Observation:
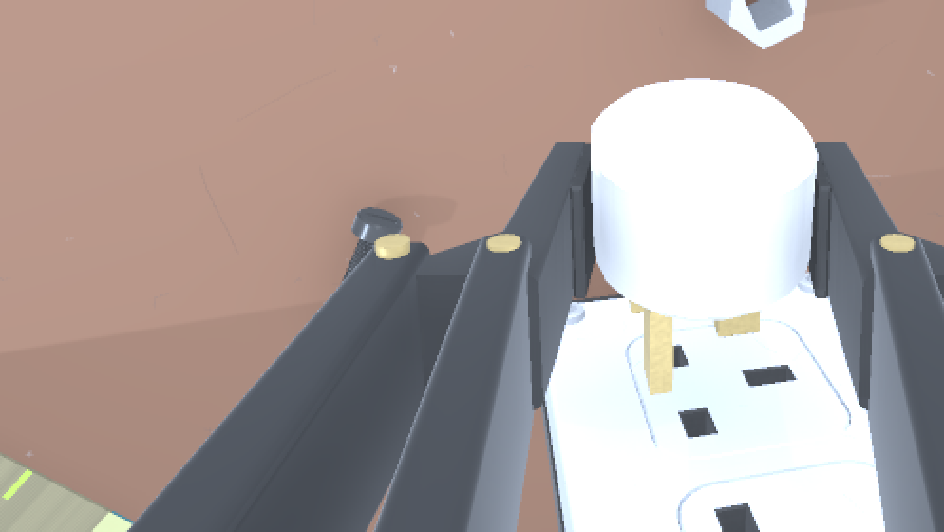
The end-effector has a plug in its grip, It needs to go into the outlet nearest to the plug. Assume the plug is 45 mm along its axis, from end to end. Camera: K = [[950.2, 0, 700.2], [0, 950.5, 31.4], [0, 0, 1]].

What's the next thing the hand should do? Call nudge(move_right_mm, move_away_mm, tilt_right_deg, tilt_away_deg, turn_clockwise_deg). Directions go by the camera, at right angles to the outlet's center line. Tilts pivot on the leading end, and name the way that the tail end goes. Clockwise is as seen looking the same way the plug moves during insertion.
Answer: nudge(6.6, 1.0, -1, 10, -2)

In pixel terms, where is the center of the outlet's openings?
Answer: (732,380)

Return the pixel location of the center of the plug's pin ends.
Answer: (697,334)

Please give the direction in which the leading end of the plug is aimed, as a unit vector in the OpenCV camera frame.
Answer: [-0.02, 0.92, 0.38]

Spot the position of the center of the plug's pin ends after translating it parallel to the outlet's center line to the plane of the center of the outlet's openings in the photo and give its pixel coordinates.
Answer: (697,383)
